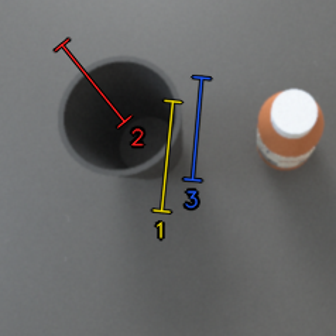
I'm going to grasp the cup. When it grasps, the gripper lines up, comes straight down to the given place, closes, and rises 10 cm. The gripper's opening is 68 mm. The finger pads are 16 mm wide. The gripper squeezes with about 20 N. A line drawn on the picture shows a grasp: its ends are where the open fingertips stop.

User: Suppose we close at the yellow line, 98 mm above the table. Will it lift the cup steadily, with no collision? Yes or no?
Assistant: No
